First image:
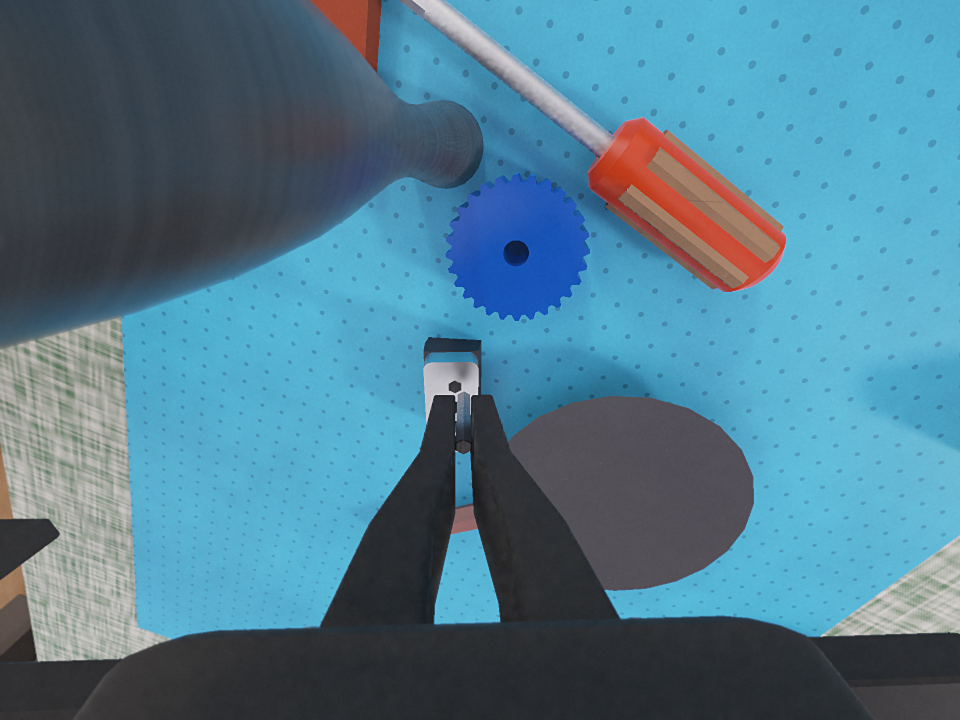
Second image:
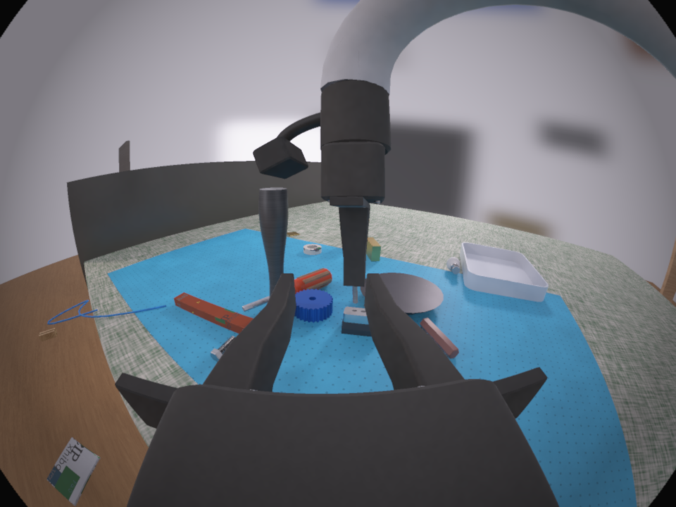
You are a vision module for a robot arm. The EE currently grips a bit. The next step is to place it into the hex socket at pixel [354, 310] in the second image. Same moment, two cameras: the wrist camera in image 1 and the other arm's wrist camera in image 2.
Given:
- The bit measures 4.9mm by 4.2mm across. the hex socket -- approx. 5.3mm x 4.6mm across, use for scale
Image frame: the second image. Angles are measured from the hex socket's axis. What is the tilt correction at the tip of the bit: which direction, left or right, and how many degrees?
Left, 7°
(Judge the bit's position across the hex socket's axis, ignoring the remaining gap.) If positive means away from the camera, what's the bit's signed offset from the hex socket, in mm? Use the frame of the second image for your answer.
+3.0 mm
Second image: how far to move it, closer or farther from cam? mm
closer, 3.0 mm
